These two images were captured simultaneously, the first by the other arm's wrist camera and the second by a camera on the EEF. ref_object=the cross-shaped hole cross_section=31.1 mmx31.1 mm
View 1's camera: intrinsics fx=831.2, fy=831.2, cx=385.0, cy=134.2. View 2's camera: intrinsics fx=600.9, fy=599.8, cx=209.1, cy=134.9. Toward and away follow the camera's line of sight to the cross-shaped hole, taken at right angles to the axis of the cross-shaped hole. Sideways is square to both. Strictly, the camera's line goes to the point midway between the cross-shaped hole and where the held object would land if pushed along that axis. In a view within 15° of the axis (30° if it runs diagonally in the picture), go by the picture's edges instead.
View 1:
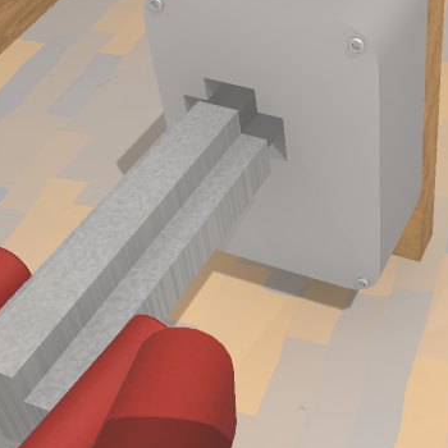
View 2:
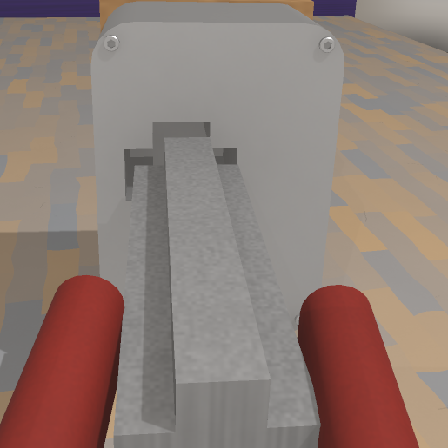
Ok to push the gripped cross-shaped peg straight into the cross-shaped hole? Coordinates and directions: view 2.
Yes. It's lined up and straight, so push it straight in.
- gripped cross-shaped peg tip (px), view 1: [224, 145]
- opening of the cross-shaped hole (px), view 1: [235, 128]
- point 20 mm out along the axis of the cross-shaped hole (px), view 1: [199, 172]
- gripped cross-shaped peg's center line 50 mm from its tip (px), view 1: [117, 275]
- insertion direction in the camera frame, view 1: [0.35, -0.59, 0.72]
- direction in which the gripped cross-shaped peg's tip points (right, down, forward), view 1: [0.35, -0.59, 0.72]
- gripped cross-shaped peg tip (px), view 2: [186, 185]
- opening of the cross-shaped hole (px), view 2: [181, 174]
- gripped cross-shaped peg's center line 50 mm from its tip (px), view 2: [199, 296]
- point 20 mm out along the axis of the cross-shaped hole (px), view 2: [184, 207]
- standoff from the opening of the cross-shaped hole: 8 mm
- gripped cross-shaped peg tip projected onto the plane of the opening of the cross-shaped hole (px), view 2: [184, 172]
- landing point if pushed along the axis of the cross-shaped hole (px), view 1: [238, 127]
